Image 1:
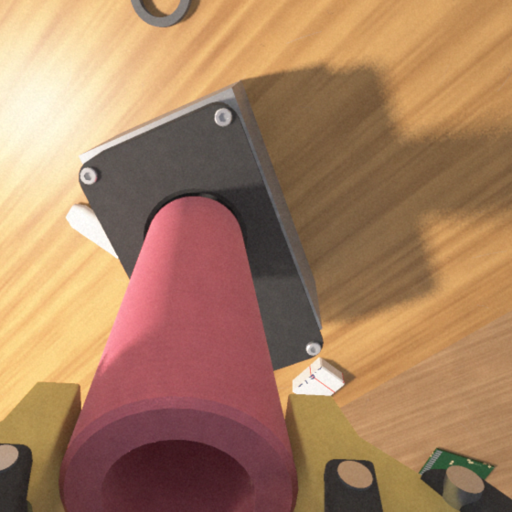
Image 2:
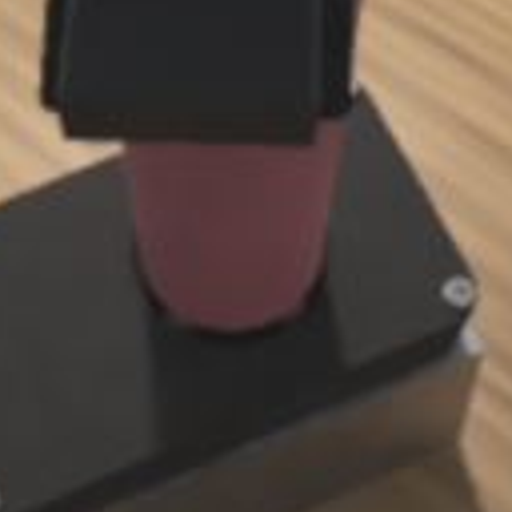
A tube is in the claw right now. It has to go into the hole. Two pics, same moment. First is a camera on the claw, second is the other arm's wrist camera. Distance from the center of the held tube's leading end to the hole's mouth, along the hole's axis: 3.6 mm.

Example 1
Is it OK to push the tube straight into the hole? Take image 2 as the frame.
Yes. It's lined up and straight, so push it straight in.

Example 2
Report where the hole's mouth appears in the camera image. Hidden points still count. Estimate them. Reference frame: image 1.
[195, 239]

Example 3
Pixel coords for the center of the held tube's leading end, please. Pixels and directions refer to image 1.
[194, 242]

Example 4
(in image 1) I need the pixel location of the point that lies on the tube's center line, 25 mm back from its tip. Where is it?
[193, 267]

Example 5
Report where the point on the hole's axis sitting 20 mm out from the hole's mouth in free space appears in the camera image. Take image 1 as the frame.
[193, 257]

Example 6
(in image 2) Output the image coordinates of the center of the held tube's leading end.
[231, 245]

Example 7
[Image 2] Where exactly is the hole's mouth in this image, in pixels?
[230, 253]

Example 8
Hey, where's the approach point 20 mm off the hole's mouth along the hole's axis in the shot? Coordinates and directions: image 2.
[231, 208]

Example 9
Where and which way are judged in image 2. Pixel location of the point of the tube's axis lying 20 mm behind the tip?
[230, 200]

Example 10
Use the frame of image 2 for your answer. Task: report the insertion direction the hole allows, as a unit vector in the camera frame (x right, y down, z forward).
[-0.07, 0.30, 0.95]

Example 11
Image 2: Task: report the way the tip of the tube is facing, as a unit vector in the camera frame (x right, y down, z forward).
[-0.06, 0.30, 0.95]

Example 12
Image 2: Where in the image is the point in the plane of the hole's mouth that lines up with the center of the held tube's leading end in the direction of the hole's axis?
[231, 252]

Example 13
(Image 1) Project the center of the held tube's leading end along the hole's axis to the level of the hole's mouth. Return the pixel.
[195, 239]
